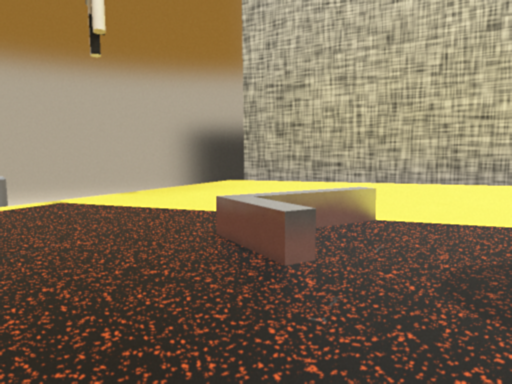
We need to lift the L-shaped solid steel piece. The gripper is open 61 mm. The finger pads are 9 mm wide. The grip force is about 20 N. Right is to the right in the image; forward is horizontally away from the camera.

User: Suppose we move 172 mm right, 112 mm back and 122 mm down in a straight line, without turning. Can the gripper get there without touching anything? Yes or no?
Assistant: Yes
